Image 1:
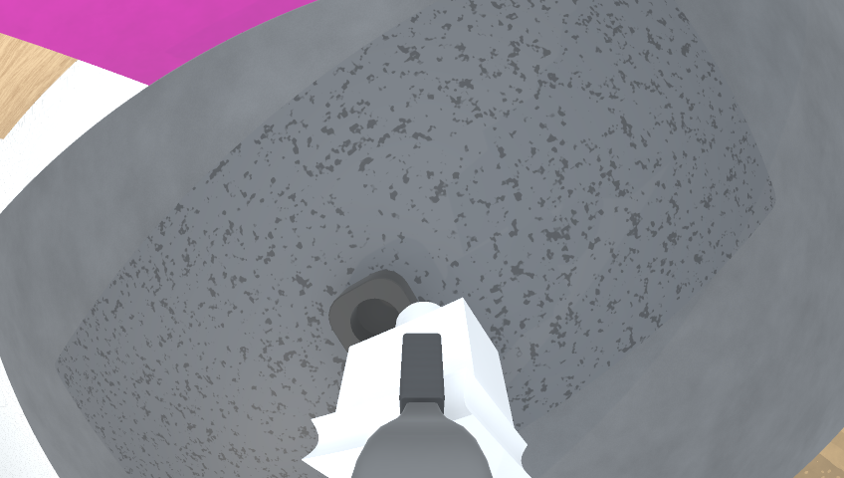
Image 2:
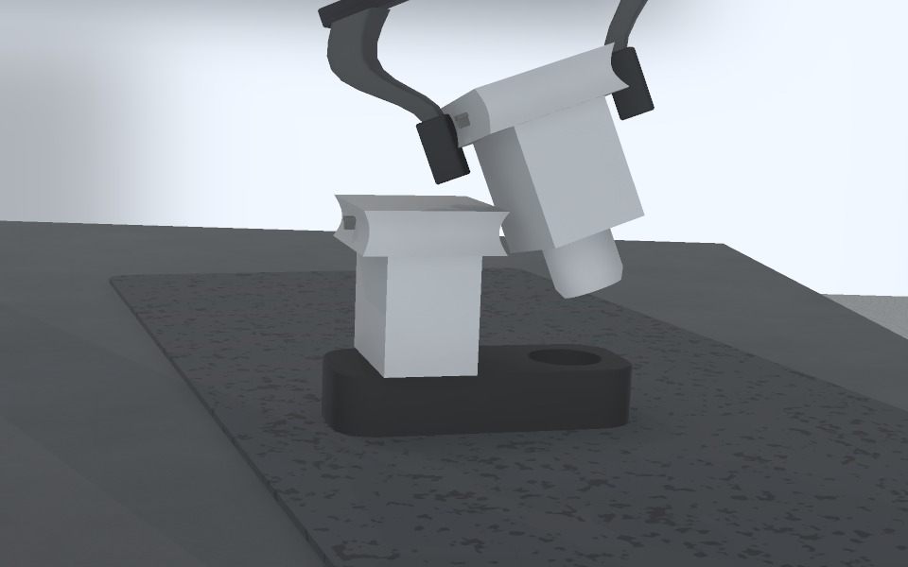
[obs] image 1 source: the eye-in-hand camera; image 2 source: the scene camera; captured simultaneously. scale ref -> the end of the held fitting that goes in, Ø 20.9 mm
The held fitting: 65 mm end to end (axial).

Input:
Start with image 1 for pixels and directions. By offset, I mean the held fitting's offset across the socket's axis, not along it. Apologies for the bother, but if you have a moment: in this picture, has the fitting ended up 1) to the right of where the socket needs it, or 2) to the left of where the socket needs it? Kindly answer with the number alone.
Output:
1
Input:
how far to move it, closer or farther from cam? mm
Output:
farther, 15.9 mm
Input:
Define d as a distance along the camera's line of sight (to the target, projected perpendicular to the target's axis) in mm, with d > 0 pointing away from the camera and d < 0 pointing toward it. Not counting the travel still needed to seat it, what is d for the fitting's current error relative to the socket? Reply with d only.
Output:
-15.9
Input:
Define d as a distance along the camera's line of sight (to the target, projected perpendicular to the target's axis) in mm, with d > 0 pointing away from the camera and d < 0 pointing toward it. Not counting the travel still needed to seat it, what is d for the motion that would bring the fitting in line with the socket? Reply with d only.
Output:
15.9
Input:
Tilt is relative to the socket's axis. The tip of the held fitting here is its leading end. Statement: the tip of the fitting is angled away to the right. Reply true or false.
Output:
false
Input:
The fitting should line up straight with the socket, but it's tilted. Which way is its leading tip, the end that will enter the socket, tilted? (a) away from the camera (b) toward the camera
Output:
b
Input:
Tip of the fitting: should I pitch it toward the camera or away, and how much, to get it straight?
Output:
Away, 20.9°
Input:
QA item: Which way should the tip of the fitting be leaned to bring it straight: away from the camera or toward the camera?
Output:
The tip should be leaned 20.9° away from the camera.
